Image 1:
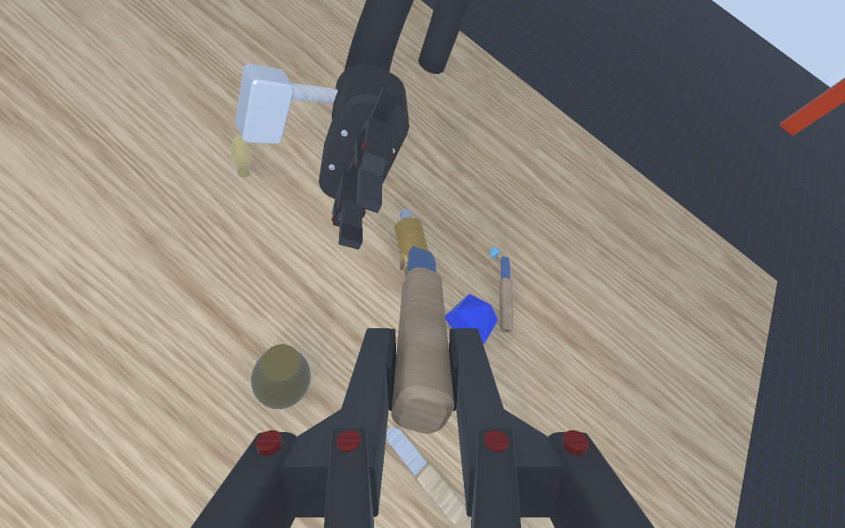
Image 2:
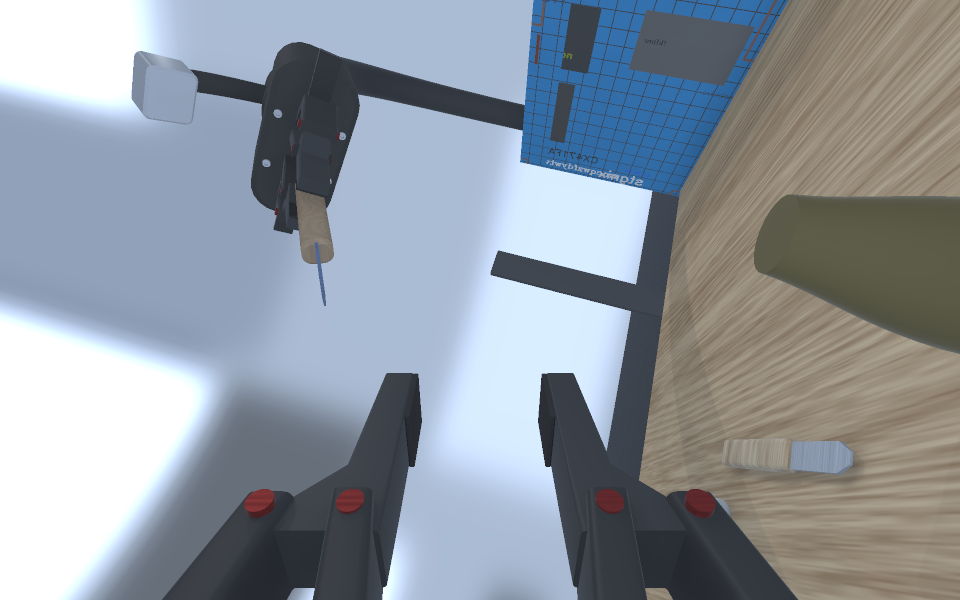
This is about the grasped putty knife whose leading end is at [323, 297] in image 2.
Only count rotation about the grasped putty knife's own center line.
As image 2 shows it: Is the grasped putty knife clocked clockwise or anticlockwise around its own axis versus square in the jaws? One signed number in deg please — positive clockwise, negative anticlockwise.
-21.0
